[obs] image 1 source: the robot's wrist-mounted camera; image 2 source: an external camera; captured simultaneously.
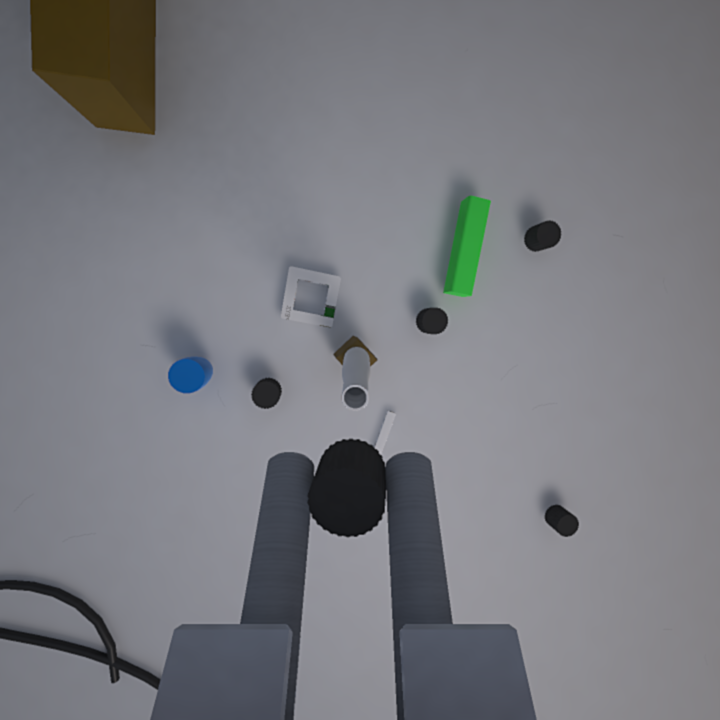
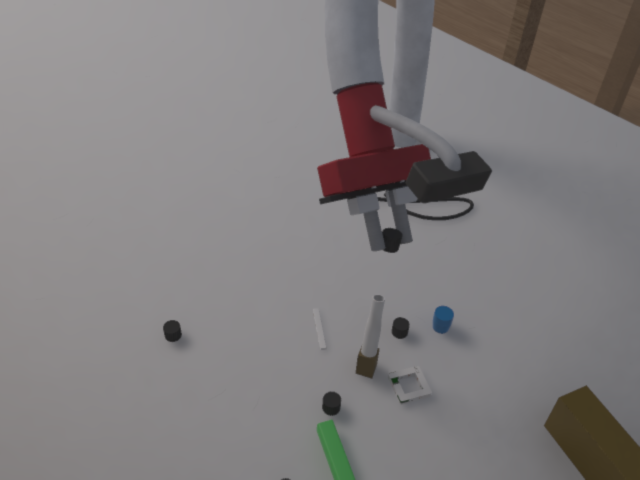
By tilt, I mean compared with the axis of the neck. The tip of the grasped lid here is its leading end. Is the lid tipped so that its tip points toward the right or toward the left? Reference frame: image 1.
Its tip points toward the right.
